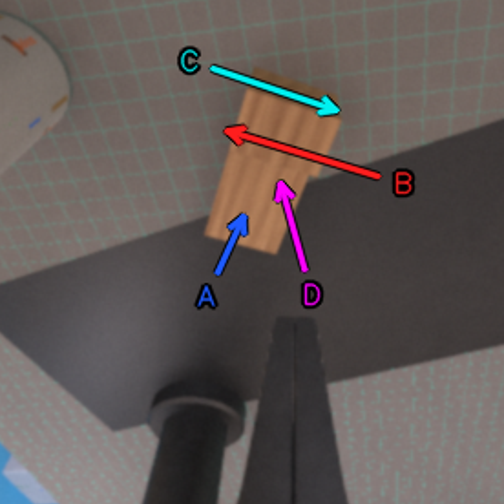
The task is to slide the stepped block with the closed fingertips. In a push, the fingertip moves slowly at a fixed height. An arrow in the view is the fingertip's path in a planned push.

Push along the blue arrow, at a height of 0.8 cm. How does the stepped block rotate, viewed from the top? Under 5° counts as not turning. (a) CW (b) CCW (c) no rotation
c

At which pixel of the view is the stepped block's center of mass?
(272, 155)

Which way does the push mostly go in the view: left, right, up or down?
up

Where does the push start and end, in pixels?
From (217, 272) to (243, 217)
